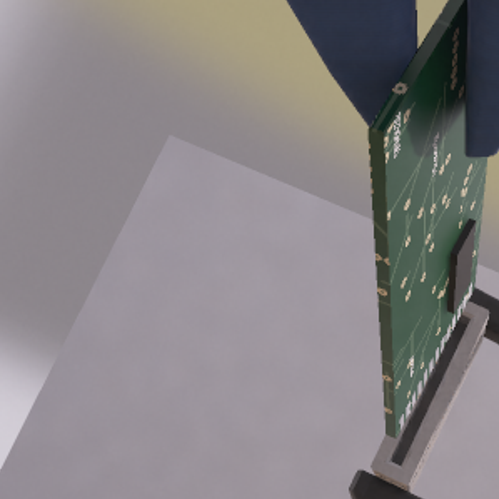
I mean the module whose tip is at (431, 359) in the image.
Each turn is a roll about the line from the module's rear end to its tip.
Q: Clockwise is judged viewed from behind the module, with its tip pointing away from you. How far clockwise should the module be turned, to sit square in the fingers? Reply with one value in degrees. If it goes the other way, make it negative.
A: -24.5
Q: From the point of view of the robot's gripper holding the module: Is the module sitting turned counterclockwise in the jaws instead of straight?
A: no
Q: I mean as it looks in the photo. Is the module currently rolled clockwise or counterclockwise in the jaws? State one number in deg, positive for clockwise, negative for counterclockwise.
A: 24.5
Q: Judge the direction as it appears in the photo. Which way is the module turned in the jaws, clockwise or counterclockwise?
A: clockwise
